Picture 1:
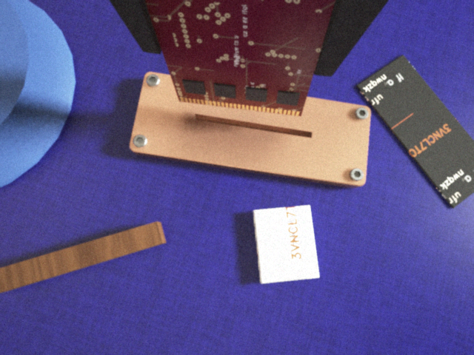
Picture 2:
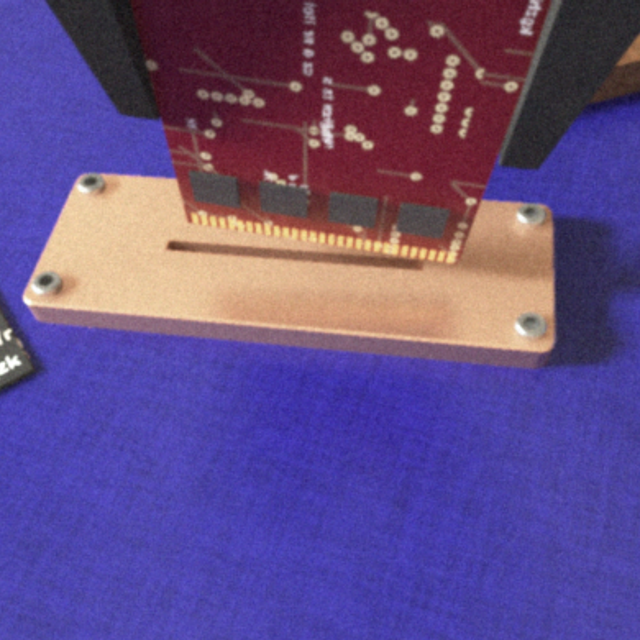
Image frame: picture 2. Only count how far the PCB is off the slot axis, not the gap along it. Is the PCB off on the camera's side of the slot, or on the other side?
the camera's side

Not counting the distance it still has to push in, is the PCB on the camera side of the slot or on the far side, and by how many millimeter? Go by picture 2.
On the camera side, 6 mm.

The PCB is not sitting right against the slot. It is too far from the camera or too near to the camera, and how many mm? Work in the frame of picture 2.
Too near to the camera, by 6 mm.

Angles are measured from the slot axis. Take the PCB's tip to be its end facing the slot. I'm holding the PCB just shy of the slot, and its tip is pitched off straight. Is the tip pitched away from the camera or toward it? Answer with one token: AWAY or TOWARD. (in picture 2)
AWAY

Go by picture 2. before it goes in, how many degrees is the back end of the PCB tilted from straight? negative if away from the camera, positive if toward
+11°

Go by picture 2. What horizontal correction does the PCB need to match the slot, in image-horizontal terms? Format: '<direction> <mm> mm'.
left 7 mm

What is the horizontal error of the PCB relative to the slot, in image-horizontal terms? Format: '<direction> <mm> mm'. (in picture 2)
right 7 mm

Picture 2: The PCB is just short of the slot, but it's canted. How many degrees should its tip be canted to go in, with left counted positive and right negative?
-3°

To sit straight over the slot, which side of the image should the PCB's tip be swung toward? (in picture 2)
Right

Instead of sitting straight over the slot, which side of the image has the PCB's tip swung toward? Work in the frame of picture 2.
Left
